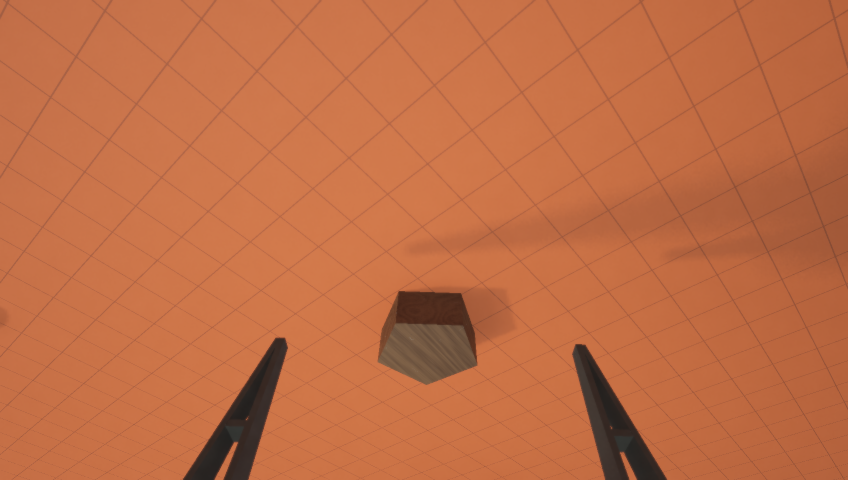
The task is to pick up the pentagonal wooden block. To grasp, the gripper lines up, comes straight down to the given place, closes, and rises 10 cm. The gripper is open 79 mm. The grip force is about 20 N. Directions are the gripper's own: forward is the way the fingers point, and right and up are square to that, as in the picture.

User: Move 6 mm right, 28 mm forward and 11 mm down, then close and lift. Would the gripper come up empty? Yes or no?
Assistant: Yes

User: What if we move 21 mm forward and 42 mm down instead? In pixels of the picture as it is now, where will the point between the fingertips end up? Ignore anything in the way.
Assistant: (428, 371)
